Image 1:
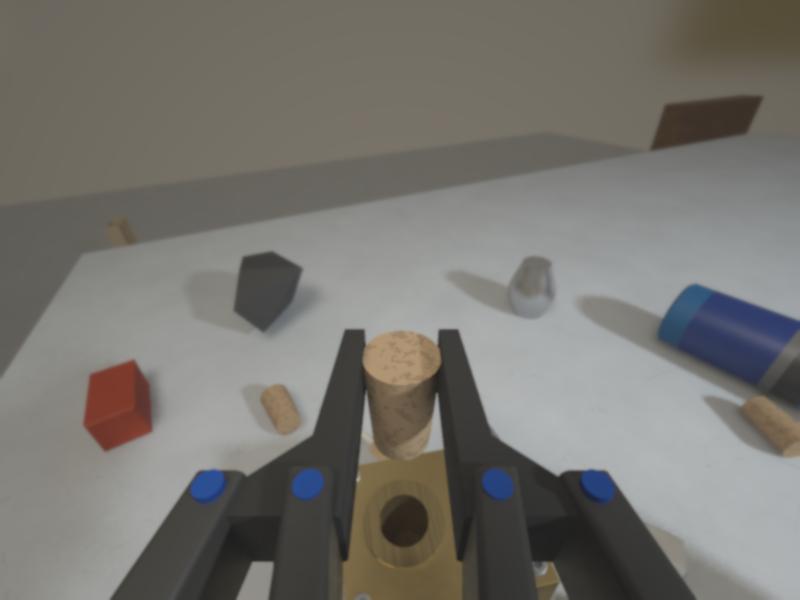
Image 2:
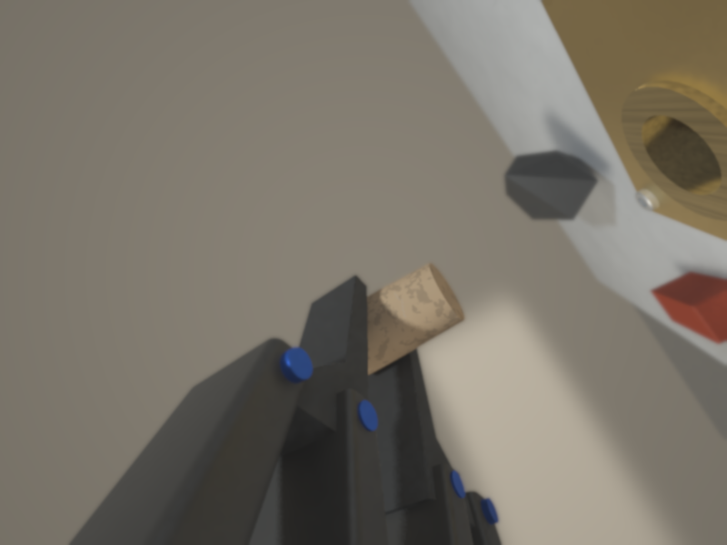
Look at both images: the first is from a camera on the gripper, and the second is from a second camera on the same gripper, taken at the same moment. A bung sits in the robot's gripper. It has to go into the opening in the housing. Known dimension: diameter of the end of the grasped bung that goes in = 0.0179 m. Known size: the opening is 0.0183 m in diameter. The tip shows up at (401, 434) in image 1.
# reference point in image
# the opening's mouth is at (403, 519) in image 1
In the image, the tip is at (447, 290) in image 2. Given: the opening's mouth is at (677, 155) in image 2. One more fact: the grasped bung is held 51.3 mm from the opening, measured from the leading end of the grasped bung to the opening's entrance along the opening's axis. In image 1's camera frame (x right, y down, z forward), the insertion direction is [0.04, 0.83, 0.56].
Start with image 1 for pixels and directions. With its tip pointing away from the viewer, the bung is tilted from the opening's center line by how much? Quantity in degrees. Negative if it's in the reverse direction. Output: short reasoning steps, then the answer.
Tip at (401, 434)
30 mm back along its center line: (401, 357)
If it were straight, that would be at (397, 357)
The difference has a component of 0.3 px toward the viewer
At about 2.85 px/mm, that's 0.3 / 2.85 = 0.1 mm
Its back end leans asin(0.1 / 30) = 0° that way
Final answer: 0
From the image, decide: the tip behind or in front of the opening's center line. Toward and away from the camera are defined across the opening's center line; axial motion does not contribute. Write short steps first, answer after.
Image 1: tip at (401, 434), opening at (403, 519)
Image 2: tip at (447, 290), opening at (677, 155)
Let g be the gap along the axis, d the offset away from image 1's camera, and s the offset to the right in image 1
s ≈ 0.8 mm
In image 1 it looks 20.9 mm out along the axis: 0.42 g + 0.91 d - 0.01 s = 20.9
In image 2 it looks 46.6 mm out along the axis: 0.92 g + 0.32 d - 0.23 s = 46.6
Solving: g = 51.1 mm, d = -0.6 mm
Final answer: In front
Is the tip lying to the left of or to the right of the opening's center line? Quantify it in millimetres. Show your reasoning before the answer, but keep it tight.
Tip at (401, 434), opening at (403, 519)
Gap along the axis ≈ 51.3 mm
Pushed straight in, it lands at (406, 521)
Its miss has a component of 2.1 px to the right
Scale that way ≈ 2.72 px/mm
Offset = 2.1 / 2.72 = 0.8 mm
Final answer: 0.8 mm right
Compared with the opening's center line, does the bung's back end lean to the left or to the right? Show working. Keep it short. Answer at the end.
Tip at (401, 434)
30 mm back along its center line: (401, 357)
If it were straight, that would be at (397, 357)
The difference has a component of 4.4 px to the right
At about 4.14 px/mm, that's 4.4 / 4.14 = 1.1 mm
Its back end leans asin(1.1 / 30) = 2° that way, so its tip points to the left
Final answer: Right
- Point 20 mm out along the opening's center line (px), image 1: (402, 490)
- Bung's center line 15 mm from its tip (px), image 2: (396, 318)
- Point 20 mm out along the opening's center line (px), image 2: (573, 217)
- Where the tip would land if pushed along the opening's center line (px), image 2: (679, 153)
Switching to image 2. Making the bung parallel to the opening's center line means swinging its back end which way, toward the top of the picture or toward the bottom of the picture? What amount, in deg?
2° down
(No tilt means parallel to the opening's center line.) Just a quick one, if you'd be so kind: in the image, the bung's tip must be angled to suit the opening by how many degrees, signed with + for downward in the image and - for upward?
-2°
